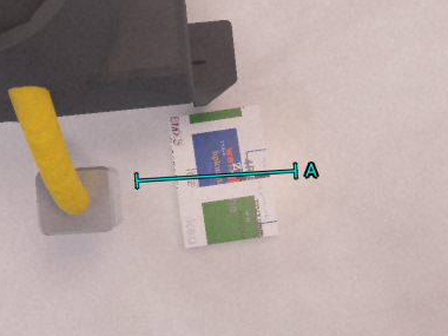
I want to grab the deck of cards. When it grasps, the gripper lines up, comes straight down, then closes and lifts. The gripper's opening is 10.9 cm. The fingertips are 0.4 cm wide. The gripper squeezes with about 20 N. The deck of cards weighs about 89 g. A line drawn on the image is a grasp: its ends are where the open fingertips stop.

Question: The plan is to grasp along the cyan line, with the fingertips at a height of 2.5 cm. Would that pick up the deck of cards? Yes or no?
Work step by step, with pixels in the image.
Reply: Open fingertips: (136, 180) and (295, 170)
Way in: clear.
Between the pads: nothing. They close 0.6 cm short of it.
Answer: No
